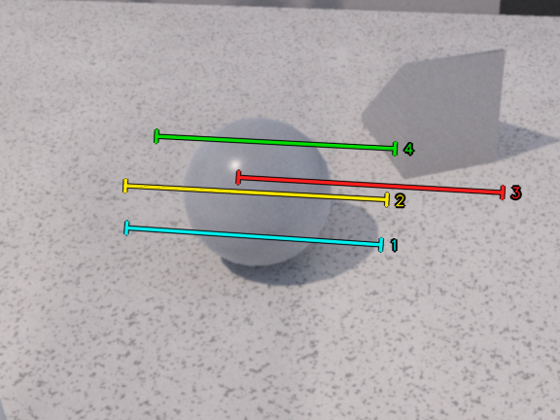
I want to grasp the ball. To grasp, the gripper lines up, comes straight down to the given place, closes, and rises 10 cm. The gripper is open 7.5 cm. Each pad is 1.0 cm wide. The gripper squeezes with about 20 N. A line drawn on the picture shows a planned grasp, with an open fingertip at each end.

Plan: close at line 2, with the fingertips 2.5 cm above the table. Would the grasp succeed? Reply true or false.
true
